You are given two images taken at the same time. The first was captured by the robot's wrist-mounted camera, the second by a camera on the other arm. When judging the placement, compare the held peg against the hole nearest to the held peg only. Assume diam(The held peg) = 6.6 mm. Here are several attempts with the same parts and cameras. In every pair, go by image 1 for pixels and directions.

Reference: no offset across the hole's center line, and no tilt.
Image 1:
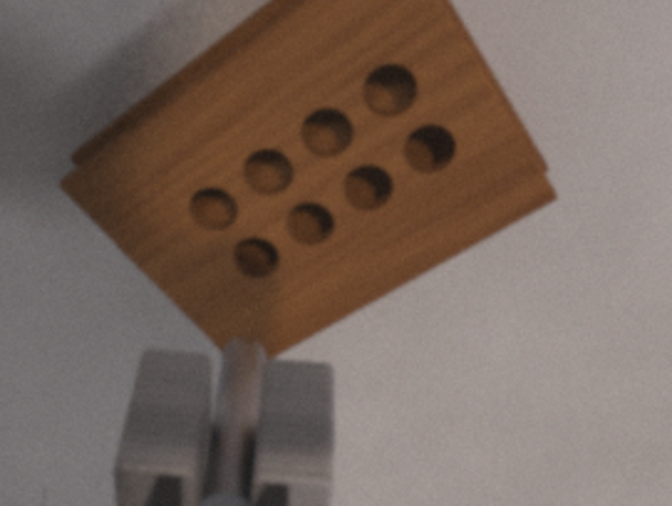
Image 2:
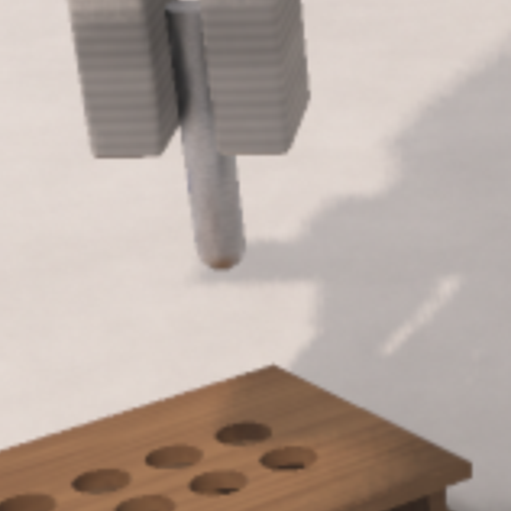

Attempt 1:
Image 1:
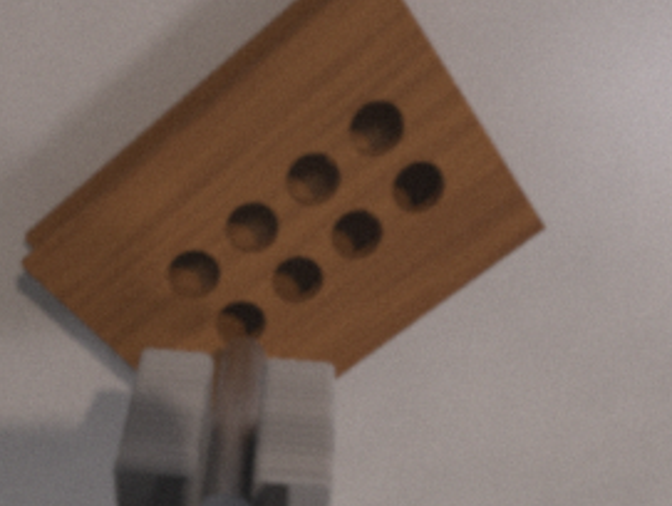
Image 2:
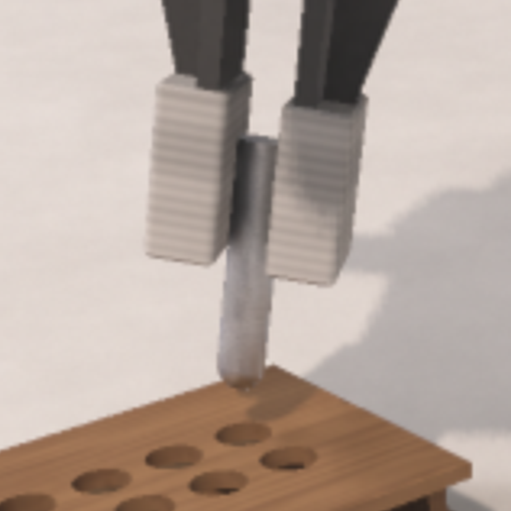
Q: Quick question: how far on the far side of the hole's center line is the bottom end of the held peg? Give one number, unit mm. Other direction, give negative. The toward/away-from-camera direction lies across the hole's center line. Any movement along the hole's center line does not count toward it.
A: 0
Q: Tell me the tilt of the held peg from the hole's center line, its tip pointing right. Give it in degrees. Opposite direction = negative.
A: 12.6
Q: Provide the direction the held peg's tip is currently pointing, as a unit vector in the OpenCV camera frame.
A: [0.04, -0.70, 0.72]
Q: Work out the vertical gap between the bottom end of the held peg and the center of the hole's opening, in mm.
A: 7 mm

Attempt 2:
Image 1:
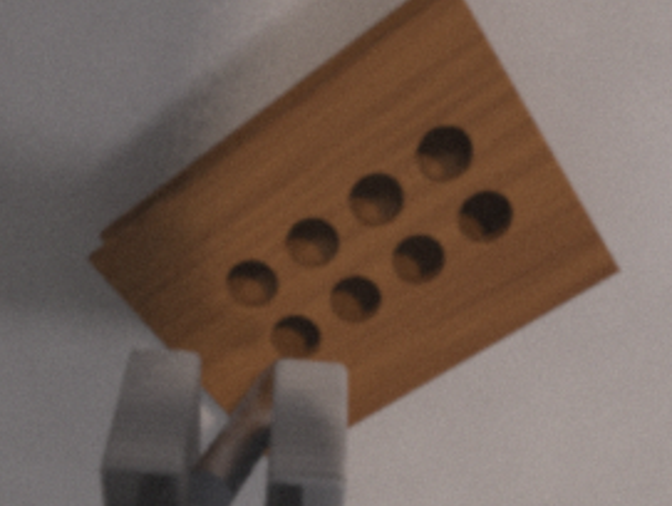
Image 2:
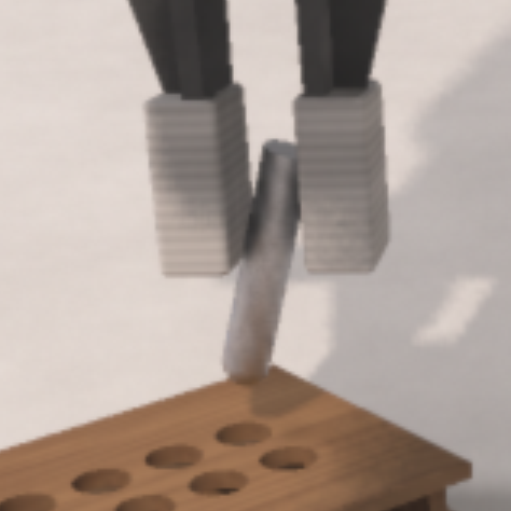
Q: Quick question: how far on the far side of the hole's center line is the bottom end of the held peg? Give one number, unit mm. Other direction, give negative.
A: 2
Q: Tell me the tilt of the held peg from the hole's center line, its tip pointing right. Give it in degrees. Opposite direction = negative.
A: 17.0
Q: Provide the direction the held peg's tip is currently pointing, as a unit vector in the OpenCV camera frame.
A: [0.32, -0.52, 0.79]
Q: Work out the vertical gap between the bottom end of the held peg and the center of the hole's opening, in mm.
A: 7 mm
